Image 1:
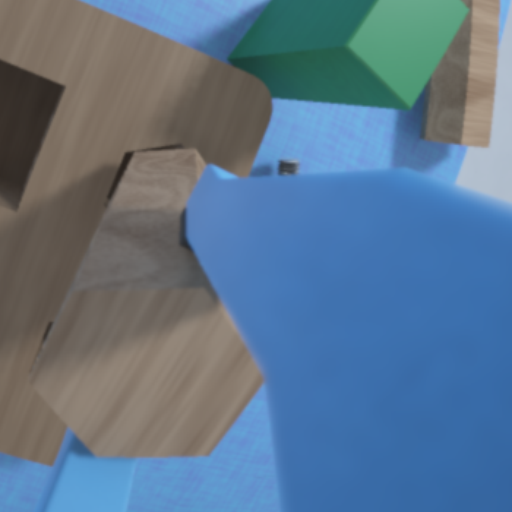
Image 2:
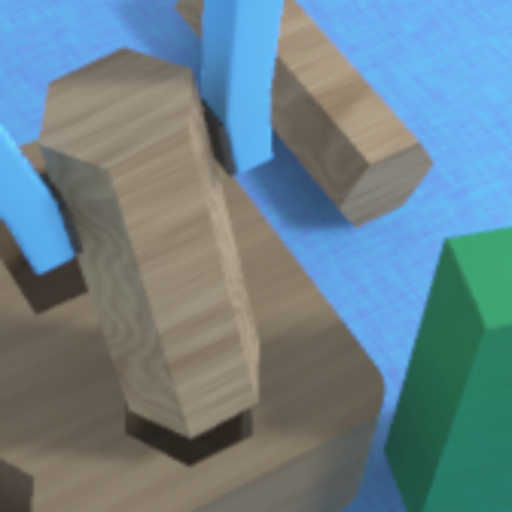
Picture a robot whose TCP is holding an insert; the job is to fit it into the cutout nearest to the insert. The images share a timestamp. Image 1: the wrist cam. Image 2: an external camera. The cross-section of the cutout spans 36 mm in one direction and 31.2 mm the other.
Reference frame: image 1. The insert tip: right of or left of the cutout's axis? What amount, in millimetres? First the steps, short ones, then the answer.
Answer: Leading end at (168, 200), cutout at (159, 195)
Gap along the axis ≈ 11.1 mm
Pushed straight in, it lands at (161, 193)
Its miss has a component of 1.4 px right
Scale that way ≈ 3.1 px/mm
Offset = 1.4 / 3.1 = 0.5 mm
Answer: 0.5 mm right
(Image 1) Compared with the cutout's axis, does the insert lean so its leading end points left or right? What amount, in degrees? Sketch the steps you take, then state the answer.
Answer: Leading end at (168, 200)
50 mm back along its center line: (159, 267)
If it were straight, that would be at (215, 248)
The difference has a component of 53.4 px left
At about 4.57 px/mm, that's 53.4 / 4.57 = 11.7 mm
Its back end leans asin(11.7 / 50) = 14° that way, so its leading end points right
Answer: 14° right
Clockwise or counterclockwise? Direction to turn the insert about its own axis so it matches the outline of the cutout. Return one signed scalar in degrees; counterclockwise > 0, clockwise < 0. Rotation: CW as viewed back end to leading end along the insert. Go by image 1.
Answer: +4
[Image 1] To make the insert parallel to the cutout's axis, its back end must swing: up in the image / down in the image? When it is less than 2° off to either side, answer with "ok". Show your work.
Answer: Leading end at (168, 200)
50 mm back along its center line: (159, 267)
If it were straight, that would be at (215, 248)
The difference has a component of 17.8 px down in the image
At about 4.41 px/mm, that's 17.8 / 4.41 = 4.0 mm
Its back end leans asin(4.0 / 50) = 5° that way, so its leading end points up in the image
Answer: up
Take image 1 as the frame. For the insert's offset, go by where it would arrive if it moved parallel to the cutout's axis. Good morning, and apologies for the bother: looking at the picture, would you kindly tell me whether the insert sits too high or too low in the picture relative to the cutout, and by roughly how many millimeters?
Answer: Too high, by 0.9 mm
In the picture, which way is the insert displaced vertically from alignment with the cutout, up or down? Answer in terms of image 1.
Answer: Up
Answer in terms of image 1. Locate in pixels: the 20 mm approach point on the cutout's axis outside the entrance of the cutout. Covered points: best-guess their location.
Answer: (172, 209)
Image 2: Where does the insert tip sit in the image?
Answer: (194, 376)
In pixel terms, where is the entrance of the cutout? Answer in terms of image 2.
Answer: (188, 401)
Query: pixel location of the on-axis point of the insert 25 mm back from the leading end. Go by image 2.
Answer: (176, 311)
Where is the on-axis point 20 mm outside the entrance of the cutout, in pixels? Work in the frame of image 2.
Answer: (193, 357)
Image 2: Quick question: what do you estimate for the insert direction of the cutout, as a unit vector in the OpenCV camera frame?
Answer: [-0.06, 0.66, 0.75]
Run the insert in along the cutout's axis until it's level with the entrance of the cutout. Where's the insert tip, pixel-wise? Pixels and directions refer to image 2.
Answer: (191, 400)
